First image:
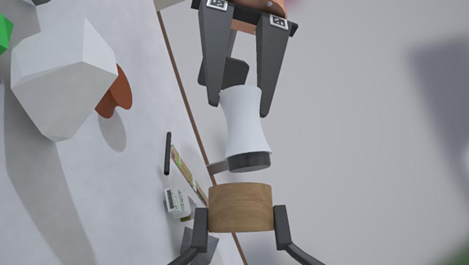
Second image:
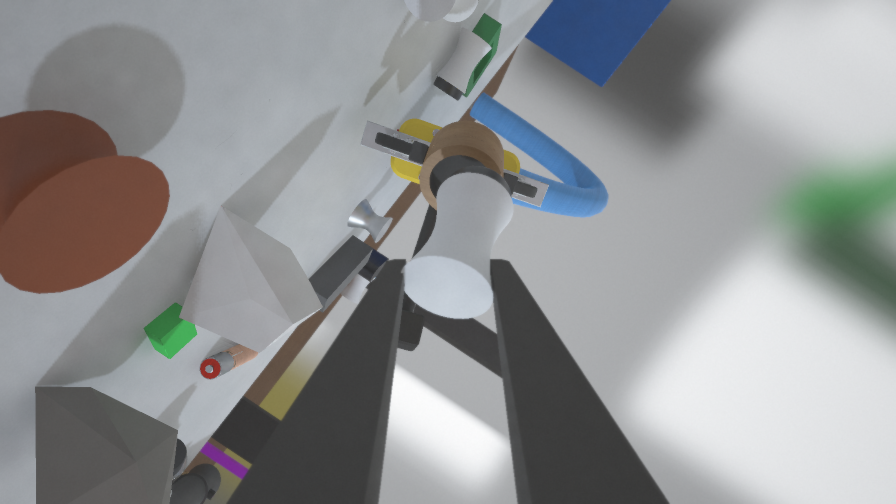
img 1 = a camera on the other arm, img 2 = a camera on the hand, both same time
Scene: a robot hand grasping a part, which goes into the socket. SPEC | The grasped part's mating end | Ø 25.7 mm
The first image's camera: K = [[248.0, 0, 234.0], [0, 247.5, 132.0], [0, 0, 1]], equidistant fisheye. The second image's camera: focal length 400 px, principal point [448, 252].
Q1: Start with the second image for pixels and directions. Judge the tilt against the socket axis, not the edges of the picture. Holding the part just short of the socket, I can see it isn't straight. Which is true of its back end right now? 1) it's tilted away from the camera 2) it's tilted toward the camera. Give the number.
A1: 1
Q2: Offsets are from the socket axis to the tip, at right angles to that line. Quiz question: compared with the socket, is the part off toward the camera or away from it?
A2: Toward it
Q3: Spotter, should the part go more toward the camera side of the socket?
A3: No
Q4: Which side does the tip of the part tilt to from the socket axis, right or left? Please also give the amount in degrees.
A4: right, 7°
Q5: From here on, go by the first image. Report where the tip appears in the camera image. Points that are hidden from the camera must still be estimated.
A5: [250, 169]
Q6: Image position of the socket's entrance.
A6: [239, 189]
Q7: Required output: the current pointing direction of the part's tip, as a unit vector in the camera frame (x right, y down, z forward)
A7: [0.12, 0.95, -0.28]
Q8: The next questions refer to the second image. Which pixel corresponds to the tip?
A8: [478, 192]
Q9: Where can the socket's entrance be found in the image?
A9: [460, 184]
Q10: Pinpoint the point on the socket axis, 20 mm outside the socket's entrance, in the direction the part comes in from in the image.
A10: [455, 211]
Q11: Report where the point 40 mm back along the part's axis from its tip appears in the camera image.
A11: [452, 269]
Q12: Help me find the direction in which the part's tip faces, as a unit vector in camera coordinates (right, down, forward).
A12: [0.26, -0.70, 0.66]
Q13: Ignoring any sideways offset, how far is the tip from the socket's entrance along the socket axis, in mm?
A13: 13 mm
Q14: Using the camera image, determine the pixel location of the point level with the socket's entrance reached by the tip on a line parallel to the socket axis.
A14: [480, 175]
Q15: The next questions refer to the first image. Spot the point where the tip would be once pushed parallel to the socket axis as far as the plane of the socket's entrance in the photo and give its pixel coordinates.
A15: [251, 190]
